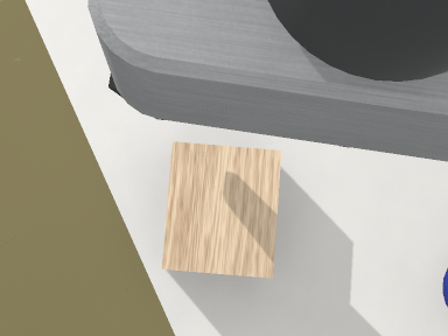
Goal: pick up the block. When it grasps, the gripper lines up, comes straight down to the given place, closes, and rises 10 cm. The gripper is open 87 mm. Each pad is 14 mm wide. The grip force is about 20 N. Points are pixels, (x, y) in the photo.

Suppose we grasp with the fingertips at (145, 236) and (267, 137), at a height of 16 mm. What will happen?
It slips out as the fingers close.
